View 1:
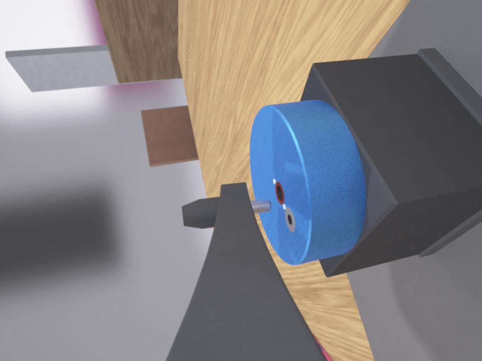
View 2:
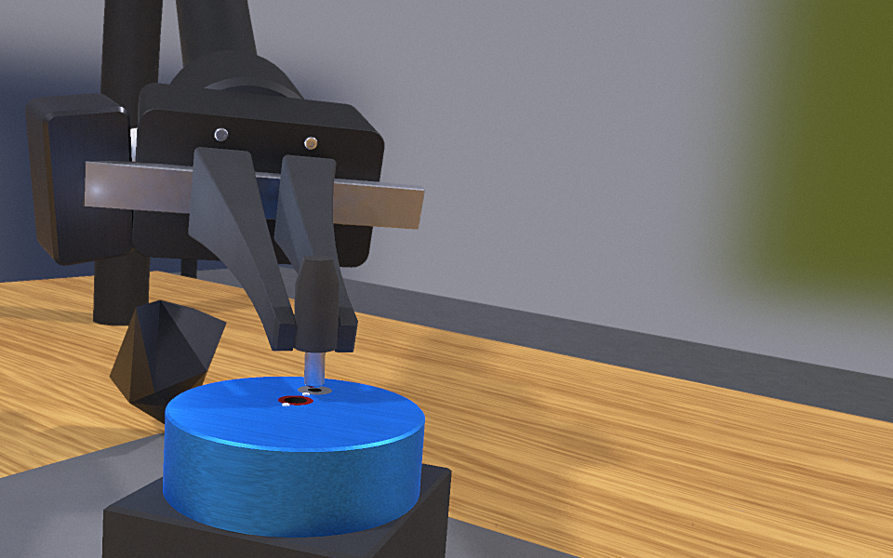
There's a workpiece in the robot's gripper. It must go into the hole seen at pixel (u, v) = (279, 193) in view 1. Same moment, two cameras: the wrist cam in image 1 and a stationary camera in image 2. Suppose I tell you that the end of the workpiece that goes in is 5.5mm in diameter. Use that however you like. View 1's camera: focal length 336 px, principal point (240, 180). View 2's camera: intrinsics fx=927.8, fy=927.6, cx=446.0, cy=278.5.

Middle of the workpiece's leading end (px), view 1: (269, 205)
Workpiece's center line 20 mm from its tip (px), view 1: (221, 211)
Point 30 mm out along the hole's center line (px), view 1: (207, 206)
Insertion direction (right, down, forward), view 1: [0.96, -0.16, 0.23]
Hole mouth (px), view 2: (295, 400)
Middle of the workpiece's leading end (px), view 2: (314, 385)
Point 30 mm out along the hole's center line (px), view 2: (301, 291)
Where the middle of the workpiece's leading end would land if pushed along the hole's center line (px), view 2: (313, 400)
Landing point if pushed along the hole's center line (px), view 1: (279, 203)
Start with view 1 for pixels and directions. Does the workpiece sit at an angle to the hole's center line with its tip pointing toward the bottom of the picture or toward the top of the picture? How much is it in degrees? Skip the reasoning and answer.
Down, 3°
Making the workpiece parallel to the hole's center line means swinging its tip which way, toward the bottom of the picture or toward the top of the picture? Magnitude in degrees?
Up, 3°
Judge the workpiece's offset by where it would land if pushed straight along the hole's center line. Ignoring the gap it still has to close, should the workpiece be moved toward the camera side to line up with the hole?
Yes
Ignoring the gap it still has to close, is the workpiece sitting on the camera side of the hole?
No
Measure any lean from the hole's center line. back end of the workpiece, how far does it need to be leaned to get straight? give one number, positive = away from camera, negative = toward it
-2°
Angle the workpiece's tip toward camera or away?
away
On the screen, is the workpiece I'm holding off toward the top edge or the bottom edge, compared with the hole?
bottom
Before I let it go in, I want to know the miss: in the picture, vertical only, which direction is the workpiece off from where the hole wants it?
Down
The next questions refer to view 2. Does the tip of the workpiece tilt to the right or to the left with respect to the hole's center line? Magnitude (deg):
Right, 1°
